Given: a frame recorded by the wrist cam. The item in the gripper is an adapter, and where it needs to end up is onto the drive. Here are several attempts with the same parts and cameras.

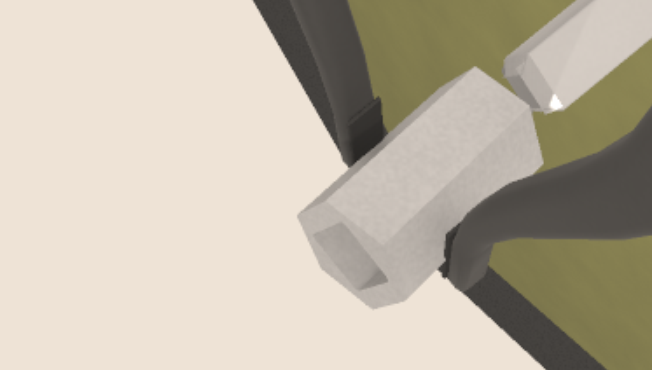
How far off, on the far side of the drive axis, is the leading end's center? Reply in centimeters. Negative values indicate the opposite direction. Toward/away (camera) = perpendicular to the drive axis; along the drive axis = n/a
0.1
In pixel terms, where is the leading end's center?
[492, 123]
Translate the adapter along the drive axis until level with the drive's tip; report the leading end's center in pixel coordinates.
[523, 98]

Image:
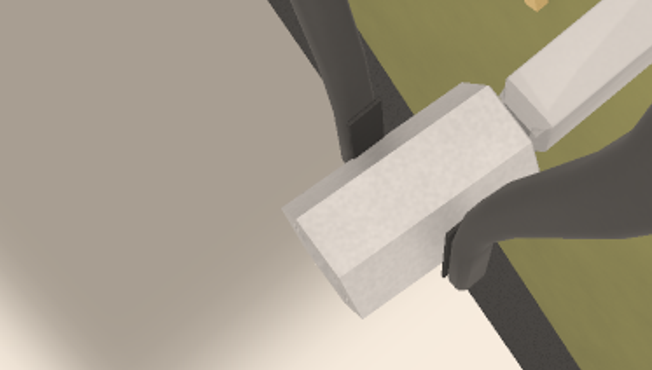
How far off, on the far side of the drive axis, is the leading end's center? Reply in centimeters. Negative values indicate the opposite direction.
0.0
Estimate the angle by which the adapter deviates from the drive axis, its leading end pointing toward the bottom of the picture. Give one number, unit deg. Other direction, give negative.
4.3
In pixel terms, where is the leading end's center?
[504, 135]
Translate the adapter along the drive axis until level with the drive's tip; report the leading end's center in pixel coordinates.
[515, 125]

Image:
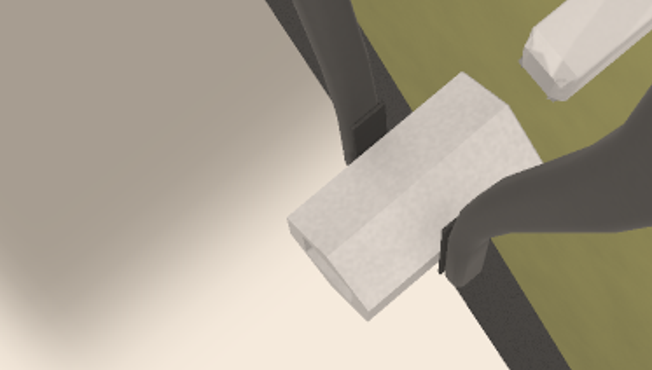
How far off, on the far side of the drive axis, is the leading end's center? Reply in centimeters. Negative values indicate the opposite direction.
-0.1
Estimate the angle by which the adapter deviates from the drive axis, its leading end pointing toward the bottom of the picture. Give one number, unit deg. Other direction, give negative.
-0.6
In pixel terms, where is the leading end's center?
[498, 128]
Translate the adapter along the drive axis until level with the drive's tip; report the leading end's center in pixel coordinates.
[550, 85]

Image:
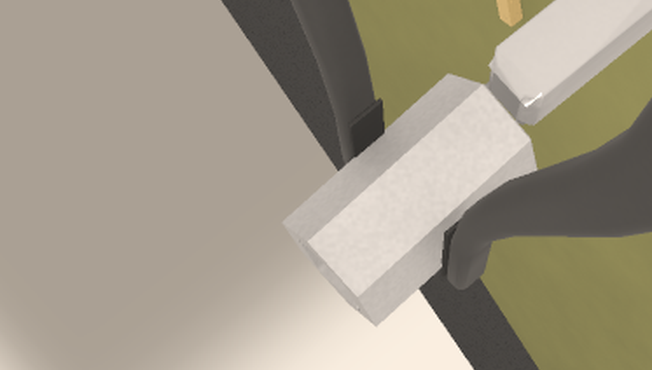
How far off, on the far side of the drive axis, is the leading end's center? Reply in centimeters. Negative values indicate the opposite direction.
0.2
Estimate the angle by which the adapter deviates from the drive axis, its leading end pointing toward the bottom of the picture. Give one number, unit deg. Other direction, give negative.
-3.1
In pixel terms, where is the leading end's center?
[495, 125]
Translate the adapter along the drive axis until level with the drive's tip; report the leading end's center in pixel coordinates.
[509, 113]
